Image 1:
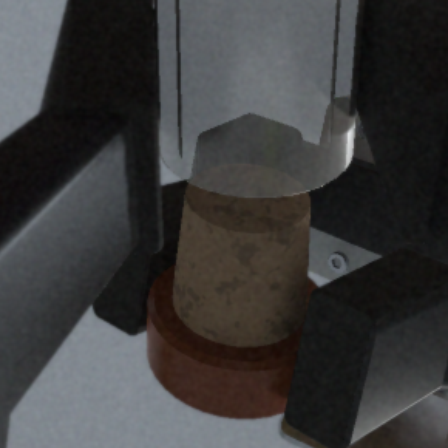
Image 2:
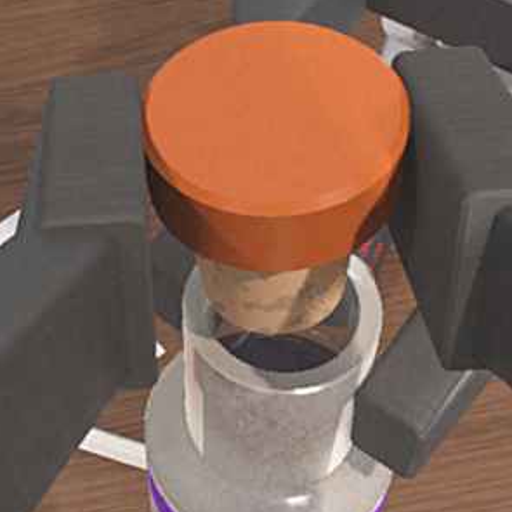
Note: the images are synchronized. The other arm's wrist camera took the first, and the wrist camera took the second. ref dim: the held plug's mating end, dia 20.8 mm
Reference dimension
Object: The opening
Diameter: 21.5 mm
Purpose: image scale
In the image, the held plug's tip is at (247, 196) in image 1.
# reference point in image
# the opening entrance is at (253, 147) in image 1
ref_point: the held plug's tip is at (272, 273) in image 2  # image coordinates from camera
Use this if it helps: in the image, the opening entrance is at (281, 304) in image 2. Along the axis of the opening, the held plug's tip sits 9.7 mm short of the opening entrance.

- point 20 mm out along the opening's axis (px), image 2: (290, 217)
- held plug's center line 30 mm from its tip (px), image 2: (271, 114)
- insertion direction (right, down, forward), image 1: [-0.04, -0.90, -0.44]

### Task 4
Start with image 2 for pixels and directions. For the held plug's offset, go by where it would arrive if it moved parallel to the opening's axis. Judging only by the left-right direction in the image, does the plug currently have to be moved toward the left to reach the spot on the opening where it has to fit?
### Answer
No

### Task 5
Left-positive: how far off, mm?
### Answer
1.5 mm

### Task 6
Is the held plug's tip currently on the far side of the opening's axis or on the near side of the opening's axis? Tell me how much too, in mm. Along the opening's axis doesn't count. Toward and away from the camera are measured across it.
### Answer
near side, 1.6 mm

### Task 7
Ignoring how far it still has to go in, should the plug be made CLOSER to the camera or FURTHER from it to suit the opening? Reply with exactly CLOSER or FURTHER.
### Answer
FURTHER
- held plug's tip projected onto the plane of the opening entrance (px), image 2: (269, 313)
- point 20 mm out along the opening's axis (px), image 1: (251, 261)

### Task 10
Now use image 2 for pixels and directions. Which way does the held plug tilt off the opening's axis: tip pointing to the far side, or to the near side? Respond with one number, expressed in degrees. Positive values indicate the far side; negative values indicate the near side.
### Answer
-1

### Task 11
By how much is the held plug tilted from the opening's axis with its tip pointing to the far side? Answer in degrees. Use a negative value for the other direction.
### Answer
-1
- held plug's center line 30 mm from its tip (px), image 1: (234, 349)
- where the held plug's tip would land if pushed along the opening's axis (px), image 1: (248, 139)
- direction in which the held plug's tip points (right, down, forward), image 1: [0.01, -0.89, -0.46]

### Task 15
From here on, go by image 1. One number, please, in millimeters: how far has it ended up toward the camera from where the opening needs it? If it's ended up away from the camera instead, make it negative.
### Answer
-2.1 mm

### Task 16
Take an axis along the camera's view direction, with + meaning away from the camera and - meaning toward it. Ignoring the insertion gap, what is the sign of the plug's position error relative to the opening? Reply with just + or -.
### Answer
+

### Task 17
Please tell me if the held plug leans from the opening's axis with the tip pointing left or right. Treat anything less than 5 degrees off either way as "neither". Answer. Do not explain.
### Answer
neither

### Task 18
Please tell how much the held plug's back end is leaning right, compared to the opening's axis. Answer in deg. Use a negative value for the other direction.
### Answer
-3
